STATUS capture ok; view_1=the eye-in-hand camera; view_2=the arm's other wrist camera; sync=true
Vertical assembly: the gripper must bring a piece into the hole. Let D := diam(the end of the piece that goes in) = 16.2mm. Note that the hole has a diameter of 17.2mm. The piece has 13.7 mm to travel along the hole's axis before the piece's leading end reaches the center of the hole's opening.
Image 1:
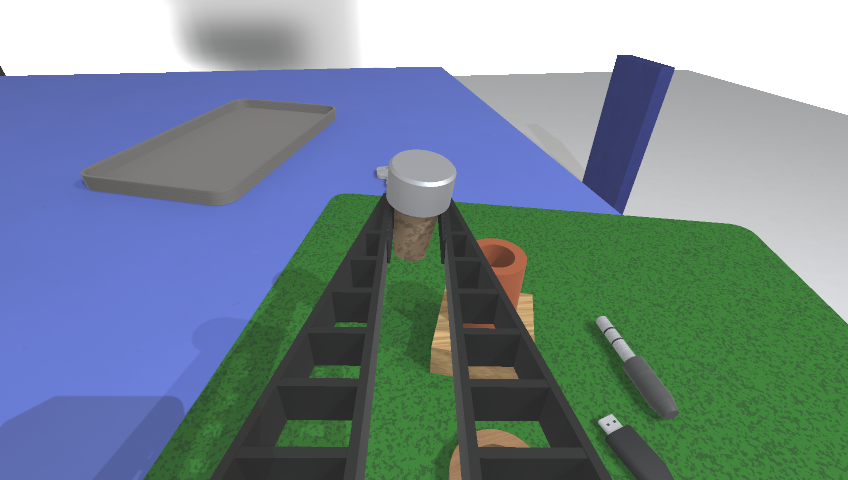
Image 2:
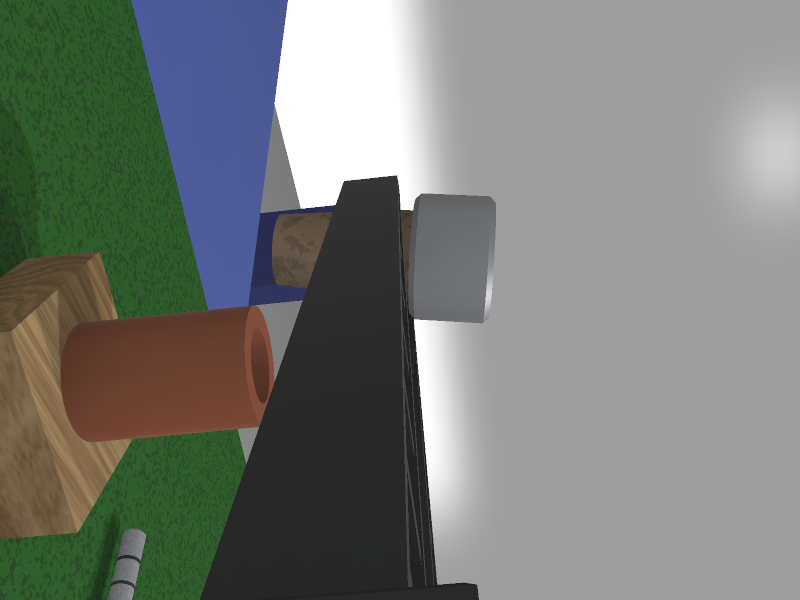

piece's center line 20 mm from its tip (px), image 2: (389, 255)
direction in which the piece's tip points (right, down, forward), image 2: [-0.99, -0.06, 0.08]

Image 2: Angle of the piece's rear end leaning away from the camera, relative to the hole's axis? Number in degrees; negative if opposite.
-2

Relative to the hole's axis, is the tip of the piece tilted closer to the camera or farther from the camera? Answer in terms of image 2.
farther
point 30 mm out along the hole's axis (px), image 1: (505, 196)
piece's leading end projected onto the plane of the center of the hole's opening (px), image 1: (410, 276)
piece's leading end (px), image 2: (280, 249)
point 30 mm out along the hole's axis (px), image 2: (392, 352)
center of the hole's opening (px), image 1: (495, 255)
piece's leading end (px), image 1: (410, 250)
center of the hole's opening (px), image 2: (260, 365)

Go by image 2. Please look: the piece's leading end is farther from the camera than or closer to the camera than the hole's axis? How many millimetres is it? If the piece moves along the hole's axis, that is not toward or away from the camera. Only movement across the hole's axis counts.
34.0 mm closer

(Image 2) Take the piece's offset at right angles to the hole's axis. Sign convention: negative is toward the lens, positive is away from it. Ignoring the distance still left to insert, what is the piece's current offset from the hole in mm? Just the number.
-34.0
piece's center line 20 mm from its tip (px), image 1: (416, 209)
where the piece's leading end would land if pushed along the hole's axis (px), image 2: (206, 257)

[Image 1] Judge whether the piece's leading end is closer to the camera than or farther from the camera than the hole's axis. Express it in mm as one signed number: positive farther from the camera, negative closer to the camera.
-20.0
